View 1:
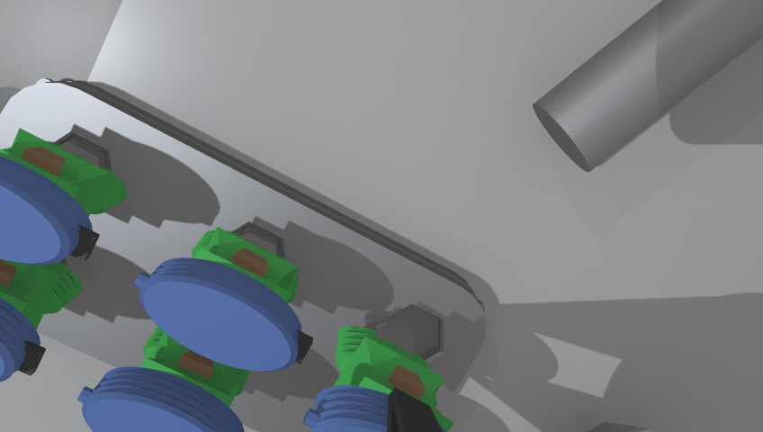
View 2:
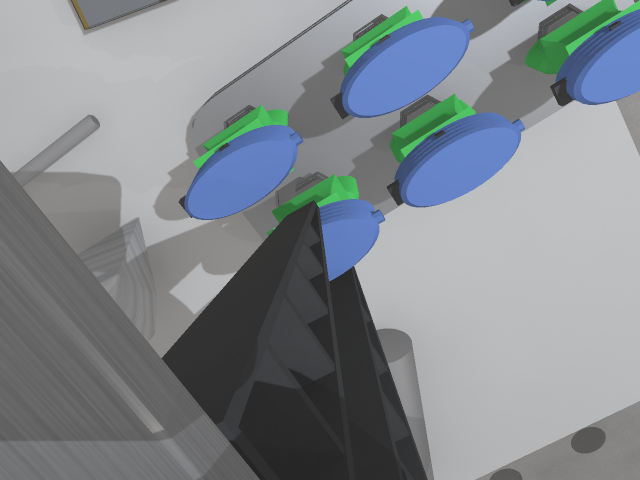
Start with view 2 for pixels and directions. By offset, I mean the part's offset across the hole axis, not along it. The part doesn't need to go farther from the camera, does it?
Yes, it does.
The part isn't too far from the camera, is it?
No, it isn't.
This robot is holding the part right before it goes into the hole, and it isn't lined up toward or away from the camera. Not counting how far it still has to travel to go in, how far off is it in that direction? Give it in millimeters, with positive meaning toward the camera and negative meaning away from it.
+6.2 mm
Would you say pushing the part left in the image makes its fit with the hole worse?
No
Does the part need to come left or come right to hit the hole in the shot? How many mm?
Left, 6.2 mm
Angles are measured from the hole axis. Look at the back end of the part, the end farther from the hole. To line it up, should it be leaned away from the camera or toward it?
Away
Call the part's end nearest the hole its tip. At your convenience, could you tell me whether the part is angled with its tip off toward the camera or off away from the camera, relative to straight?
Away
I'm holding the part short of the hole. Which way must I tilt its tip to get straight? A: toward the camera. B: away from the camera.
A
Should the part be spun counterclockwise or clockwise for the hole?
Counterclockwise
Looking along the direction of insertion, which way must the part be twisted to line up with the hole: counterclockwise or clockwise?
counterclockwise
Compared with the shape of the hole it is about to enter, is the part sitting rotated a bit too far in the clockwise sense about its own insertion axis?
Yes
